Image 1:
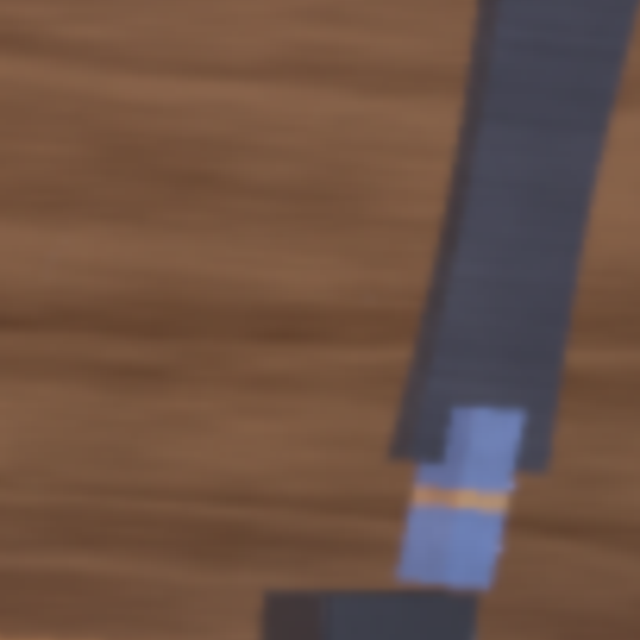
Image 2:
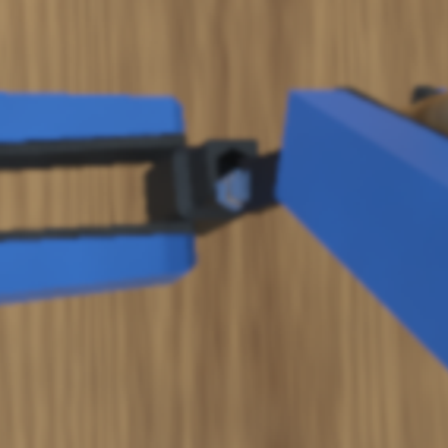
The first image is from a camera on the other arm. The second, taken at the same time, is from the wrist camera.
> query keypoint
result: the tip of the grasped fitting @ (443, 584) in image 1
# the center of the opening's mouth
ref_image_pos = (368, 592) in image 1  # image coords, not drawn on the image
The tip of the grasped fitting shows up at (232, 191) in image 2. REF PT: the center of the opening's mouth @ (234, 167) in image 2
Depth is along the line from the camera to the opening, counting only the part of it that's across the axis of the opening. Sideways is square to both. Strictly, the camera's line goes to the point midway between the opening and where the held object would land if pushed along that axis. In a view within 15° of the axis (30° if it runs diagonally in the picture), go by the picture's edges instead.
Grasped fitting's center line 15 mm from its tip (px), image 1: (499, 299)
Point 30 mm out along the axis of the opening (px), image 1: (409, 14)
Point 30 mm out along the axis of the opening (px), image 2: (332, 108)
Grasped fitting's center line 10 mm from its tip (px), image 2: (259, 183)
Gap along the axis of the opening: 0.4 mm
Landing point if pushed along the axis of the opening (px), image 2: (231, 192)
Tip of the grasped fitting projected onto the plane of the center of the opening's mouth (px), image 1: (442, 591)
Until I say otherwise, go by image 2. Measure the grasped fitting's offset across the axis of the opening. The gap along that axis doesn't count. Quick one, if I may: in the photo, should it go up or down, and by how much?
Up, 2.8 mm
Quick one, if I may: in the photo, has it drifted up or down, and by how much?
Down, 2.8 mm
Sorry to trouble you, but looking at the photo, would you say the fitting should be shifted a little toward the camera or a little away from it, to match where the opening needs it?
away
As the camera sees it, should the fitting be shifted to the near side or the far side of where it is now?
the far side
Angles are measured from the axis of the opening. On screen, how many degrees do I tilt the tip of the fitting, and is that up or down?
4°, down
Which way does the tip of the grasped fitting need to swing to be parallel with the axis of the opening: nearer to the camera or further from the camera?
Nearer
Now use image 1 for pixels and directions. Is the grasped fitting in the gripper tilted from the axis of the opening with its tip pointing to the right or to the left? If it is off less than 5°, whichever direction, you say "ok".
Left
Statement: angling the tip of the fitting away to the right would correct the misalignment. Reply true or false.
true
